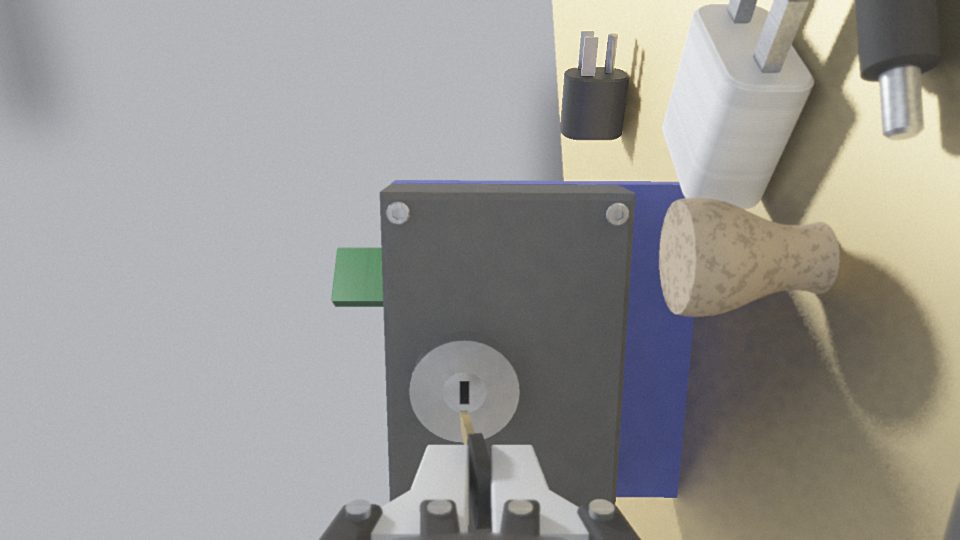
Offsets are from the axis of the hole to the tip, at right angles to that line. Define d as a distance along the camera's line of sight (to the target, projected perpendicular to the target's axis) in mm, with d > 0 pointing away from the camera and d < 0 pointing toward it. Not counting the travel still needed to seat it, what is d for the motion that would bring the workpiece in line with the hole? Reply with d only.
-0.9

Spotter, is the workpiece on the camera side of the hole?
No

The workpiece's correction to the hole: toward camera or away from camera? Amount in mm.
Toward camera, 0.9 mm.

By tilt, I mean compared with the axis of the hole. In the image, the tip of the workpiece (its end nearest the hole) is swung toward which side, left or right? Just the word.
left

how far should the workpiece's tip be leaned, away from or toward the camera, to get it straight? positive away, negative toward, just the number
+4°

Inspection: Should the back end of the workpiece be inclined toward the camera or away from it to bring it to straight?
The back end should be inclined 4° toward the camera.
